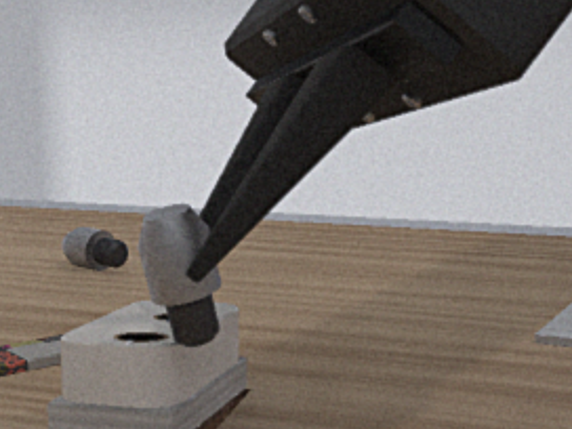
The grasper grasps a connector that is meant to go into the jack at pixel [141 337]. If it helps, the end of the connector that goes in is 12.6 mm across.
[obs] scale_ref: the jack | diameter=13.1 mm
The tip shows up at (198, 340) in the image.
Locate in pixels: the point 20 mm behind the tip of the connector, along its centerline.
(181, 270)

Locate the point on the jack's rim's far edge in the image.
(141, 332)

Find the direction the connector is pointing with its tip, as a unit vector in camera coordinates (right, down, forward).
[0.27, 0.88, 0.39]

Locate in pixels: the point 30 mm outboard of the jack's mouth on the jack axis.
(141, 227)

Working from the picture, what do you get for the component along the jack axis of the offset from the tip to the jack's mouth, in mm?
1.4 mm

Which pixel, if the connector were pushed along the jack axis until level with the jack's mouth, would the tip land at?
(198, 345)

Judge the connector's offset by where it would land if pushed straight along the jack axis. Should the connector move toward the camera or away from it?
away

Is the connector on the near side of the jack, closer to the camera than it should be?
Yes

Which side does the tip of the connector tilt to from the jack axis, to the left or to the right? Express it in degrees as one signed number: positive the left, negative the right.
-14.0

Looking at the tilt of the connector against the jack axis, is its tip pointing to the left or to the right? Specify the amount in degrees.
right, 14.0°

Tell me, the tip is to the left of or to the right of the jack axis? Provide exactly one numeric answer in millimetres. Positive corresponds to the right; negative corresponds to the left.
+15.5

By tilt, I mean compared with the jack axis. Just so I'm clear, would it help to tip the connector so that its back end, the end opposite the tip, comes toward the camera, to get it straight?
No

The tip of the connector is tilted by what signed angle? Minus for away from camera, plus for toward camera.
-9.7°
